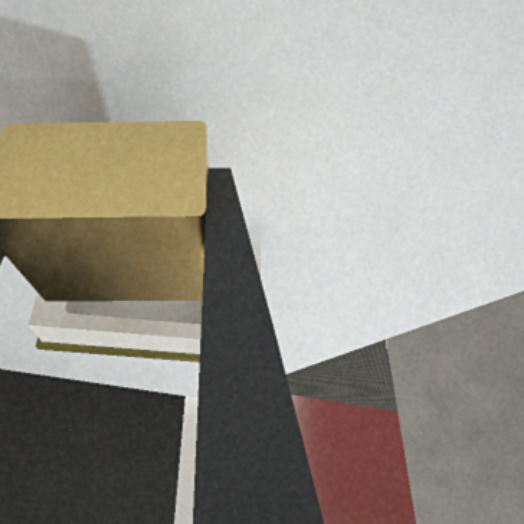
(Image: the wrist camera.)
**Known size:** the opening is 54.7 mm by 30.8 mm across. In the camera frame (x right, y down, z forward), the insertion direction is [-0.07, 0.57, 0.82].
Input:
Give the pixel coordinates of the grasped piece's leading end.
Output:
(131, 258)
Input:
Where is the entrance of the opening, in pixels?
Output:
(140, 281)
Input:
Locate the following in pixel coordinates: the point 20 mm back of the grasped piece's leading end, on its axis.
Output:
(119, 227)
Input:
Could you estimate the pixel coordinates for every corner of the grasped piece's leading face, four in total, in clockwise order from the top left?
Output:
(60, 221), (211, 219), (211, 300), (41, 301)
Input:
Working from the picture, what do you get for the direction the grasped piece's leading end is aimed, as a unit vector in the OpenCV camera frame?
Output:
[0.02, 0.59, 0.81]
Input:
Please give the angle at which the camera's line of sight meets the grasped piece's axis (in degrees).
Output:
29
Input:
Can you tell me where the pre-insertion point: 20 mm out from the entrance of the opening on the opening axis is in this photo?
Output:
(137, 260)
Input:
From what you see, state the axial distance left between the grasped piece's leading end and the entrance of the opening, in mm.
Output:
35.2
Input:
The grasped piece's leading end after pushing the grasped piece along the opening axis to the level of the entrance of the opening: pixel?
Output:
(138, 297)
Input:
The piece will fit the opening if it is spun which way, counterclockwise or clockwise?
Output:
clockwise
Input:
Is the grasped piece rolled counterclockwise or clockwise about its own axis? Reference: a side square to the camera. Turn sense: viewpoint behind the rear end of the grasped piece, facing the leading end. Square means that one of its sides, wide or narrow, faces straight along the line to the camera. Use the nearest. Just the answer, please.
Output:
clockwise
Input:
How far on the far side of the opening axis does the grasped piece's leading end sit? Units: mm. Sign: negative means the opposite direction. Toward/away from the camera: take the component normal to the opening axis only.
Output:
-6.4
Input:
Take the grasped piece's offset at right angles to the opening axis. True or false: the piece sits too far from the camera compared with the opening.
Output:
False
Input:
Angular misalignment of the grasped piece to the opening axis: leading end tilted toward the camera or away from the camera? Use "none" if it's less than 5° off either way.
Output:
none
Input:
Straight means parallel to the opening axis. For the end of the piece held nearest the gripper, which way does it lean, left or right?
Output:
left
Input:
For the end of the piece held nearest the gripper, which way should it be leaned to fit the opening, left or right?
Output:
right
